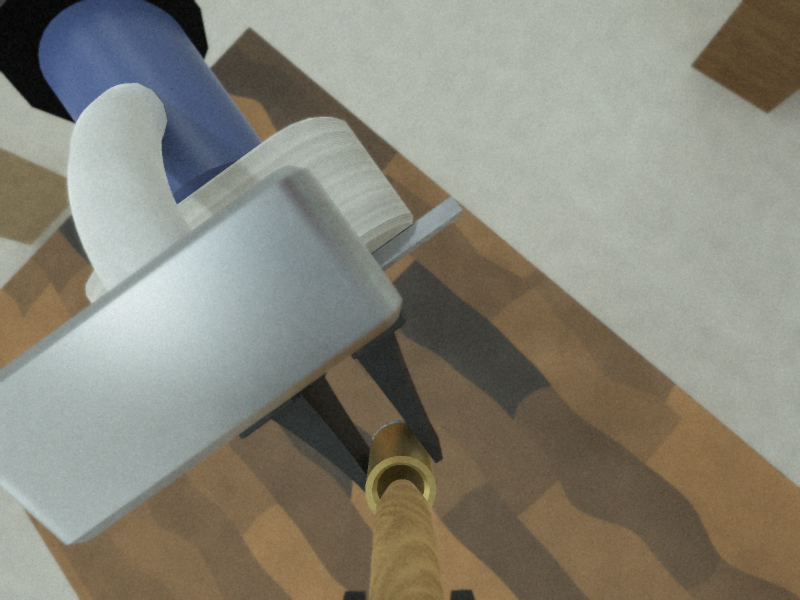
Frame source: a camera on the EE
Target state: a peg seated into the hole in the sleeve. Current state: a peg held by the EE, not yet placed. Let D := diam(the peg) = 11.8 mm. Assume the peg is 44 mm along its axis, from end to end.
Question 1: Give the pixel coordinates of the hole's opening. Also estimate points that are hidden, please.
(400, 490)

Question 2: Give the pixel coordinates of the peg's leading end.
(401, 495)

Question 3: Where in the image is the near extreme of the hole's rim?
(399, 467)

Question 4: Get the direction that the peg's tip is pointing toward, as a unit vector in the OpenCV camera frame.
[-0.02, -0.06, 1.00]

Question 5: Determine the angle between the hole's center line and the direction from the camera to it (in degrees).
30 deg

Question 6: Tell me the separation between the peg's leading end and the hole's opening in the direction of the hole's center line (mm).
10.6 mm

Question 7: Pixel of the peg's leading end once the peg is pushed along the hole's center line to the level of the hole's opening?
(400, 471)

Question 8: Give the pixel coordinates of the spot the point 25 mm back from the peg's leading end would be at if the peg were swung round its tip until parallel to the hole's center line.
(405, 581)

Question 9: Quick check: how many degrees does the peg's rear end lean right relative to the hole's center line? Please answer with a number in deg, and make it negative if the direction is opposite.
0

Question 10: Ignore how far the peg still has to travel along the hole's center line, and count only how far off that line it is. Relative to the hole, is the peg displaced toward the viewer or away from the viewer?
Toward the viewer

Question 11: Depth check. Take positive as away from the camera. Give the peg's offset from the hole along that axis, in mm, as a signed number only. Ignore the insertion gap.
-4.9
